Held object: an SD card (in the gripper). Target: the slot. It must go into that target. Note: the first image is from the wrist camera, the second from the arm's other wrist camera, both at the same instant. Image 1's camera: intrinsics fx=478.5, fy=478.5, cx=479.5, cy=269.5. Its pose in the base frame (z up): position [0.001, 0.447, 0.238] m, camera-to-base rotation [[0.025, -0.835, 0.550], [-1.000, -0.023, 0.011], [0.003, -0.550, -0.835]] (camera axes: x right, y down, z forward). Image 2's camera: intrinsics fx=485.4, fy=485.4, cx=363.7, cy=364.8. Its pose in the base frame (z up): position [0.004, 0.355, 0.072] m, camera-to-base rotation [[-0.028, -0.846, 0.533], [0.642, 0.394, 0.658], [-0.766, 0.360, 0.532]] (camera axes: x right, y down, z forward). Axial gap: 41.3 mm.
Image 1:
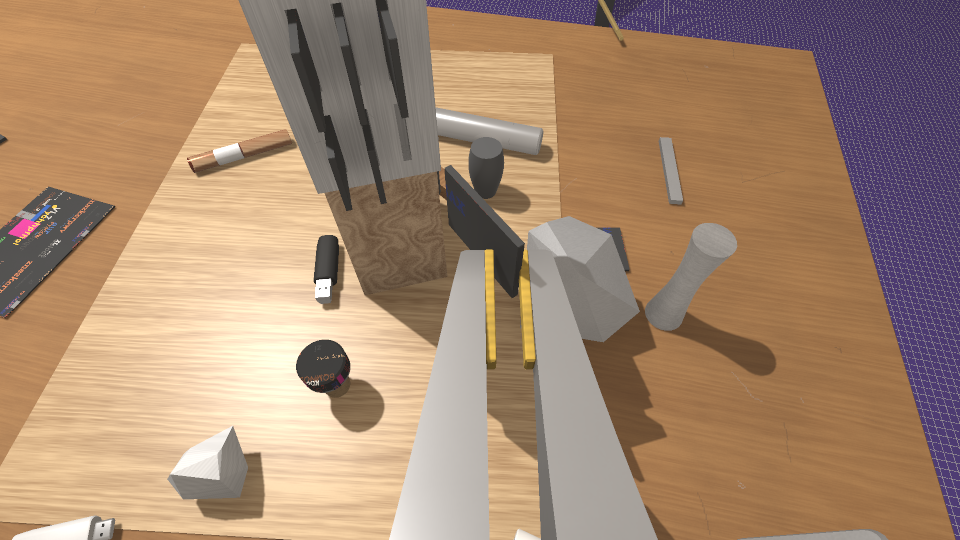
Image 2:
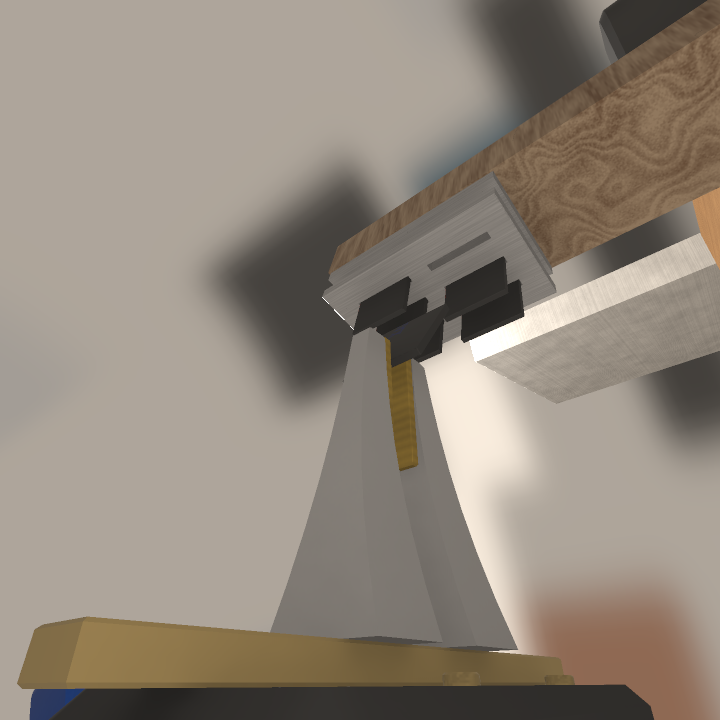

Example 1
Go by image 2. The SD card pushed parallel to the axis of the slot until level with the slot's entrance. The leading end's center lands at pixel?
(423, 250)
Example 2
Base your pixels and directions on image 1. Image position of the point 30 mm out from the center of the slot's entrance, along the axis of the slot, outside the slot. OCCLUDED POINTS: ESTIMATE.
(420, 196)
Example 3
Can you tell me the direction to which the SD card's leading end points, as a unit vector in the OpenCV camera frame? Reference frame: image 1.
[-0.58, -0.68, 0.44]
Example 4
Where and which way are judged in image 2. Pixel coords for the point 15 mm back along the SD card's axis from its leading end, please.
(399, 342)
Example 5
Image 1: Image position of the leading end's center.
(449, 196)
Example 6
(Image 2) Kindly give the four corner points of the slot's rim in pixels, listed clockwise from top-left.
(426, 265), (486, 231), (491, 238), (431, 271)
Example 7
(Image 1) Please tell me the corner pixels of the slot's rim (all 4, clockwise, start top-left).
(393, 104), (403, 102), (412, 159), (403, 161)
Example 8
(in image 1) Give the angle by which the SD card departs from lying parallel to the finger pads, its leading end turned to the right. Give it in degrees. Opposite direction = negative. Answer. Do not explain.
-35
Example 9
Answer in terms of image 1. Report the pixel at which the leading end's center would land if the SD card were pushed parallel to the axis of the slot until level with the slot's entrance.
(421, 106)
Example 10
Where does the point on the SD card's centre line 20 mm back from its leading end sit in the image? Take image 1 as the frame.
(490, 242)
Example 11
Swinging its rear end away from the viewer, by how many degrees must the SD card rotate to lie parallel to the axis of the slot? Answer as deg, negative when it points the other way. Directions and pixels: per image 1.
-3
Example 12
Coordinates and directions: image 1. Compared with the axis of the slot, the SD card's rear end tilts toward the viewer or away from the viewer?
Away
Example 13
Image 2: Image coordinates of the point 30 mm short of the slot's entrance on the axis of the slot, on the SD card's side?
(456, 302)
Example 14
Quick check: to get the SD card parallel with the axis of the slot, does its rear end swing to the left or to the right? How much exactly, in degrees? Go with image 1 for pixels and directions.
20 degrees left
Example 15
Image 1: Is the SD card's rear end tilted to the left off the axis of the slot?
No
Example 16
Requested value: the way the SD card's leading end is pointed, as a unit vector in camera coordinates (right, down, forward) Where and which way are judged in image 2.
[0.36, -0.44, 0.82]
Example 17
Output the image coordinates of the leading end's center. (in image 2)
(414, 322)
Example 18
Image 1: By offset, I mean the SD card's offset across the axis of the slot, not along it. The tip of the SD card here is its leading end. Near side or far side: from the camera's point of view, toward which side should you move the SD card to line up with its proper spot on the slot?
Far side
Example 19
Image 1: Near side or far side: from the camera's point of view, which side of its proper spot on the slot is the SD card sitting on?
Near side
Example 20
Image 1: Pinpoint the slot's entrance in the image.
(403, 133)
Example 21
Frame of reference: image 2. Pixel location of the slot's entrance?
(458, 252)
